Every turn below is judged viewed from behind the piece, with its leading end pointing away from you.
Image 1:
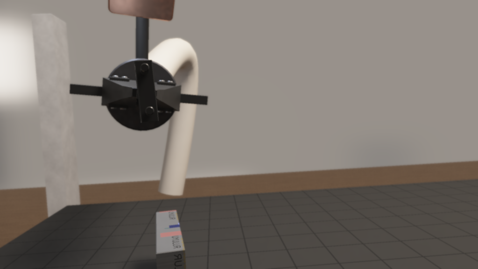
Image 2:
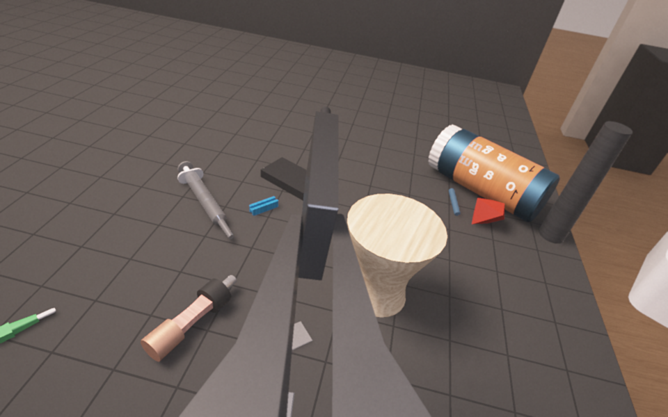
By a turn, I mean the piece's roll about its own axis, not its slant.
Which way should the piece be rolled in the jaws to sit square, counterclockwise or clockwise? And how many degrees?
10 degrees counterclockwise
